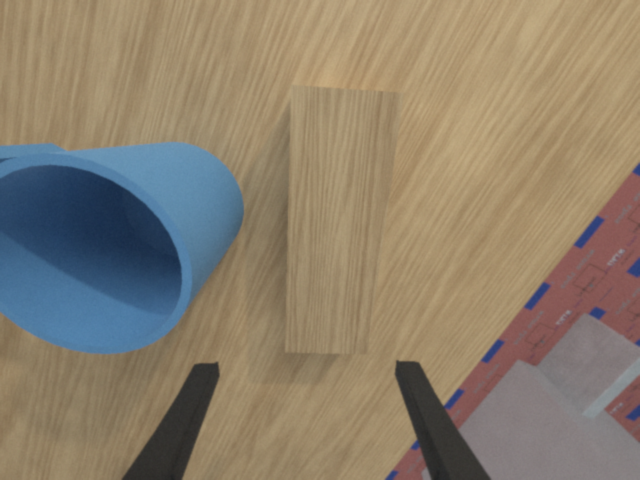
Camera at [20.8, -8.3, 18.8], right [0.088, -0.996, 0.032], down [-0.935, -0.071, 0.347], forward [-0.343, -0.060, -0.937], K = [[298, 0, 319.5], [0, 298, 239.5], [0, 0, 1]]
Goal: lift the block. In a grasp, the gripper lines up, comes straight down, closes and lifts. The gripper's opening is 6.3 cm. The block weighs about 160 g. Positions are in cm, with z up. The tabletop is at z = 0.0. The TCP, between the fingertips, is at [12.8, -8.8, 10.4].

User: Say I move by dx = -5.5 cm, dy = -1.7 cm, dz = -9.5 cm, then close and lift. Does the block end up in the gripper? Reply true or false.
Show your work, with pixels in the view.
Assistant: Open fingertips: [283, 330] and [369, 330]
Their height above the table: 0.9 cm
Way in: clear.
The fingers overlap it by 2.2 cm from their tips.
Width at the pads: 5.3 cm
Once gripped, the pads press on it head-on.
Weight: about 160 g
Center of mass: [333, 233], 7.8 cm horizontally from the middle of where it's gripped
The pads can hold that.
Answer: true
